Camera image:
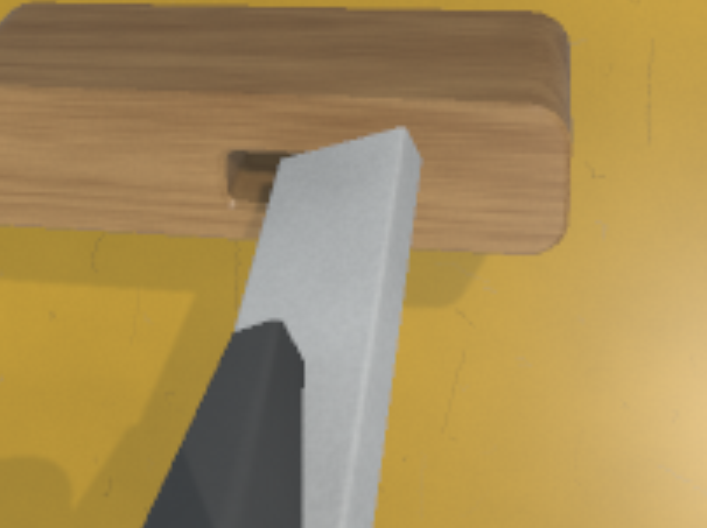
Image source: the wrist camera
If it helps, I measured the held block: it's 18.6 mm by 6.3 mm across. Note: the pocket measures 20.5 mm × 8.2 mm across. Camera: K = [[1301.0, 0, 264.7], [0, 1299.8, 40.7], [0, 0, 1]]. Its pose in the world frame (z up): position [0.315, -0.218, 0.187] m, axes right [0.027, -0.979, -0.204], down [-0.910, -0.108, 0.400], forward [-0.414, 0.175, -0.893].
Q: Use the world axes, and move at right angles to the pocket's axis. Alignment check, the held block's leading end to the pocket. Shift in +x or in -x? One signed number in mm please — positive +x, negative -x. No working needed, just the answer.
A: -7
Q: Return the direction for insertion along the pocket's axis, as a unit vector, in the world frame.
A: [0.00, 0.00, -1.00]
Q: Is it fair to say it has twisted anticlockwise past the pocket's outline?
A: Yes
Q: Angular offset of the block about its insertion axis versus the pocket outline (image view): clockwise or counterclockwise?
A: counterclockwise
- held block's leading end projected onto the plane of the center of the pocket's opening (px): (353, 147)
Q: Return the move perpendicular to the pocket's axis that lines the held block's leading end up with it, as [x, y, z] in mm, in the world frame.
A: [-6.6, 7.6, 0.0]
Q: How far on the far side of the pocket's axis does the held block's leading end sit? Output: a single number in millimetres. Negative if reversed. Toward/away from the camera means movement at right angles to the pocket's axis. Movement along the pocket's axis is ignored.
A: -8
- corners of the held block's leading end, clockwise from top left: (286, 159), (402, 128), (416, 155), (301, 184)
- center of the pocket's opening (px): (296, 182)
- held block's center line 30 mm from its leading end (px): (317, 322)
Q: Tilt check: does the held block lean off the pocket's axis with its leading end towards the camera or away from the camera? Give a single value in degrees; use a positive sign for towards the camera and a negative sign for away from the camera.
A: 10
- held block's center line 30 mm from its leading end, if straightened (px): (312, 284)
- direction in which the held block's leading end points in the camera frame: [0.18, -0.56, 0.81]
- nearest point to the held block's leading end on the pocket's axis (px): (292, 192)
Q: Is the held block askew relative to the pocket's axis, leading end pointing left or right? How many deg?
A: left, 4°
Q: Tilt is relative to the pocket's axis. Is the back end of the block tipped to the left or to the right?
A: right
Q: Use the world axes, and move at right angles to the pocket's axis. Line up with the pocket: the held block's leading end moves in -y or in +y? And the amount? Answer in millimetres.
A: +y, 8 mm
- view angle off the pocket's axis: 32°
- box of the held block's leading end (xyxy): [286, 128, 416, 184]
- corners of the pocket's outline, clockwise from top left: (222, 153), (369, 159), (370, 211), (227, 204)
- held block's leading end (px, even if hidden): (350, 157)
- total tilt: 11°
